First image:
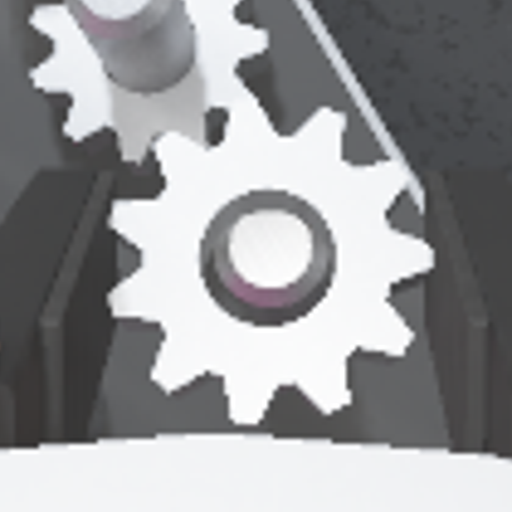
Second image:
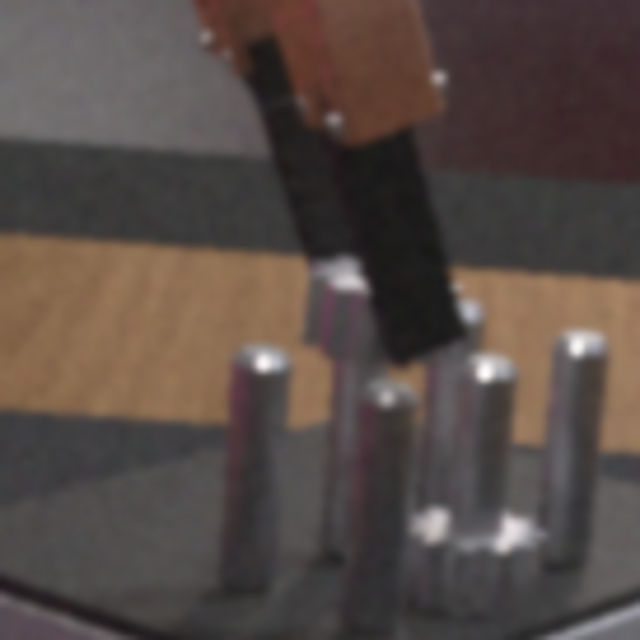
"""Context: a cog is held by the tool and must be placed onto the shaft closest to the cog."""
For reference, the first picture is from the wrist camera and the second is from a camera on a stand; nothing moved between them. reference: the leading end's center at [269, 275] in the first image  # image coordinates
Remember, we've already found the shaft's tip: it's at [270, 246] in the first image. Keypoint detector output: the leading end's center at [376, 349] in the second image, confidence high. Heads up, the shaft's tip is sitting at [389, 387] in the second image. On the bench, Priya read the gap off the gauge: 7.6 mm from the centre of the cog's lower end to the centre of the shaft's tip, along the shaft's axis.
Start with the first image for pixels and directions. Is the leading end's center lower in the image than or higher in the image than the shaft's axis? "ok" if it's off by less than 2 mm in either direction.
Lower

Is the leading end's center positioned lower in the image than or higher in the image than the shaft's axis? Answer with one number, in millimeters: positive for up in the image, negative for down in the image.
-3

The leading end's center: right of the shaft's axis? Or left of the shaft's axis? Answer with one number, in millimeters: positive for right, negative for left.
0
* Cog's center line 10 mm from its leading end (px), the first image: [268, 263]
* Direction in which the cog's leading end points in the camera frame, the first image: [0.00, 0.25, 0.97]
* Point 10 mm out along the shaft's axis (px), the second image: [393, 336]
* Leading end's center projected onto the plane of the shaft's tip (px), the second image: [373, 387]
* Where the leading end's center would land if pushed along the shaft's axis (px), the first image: [271, 280]
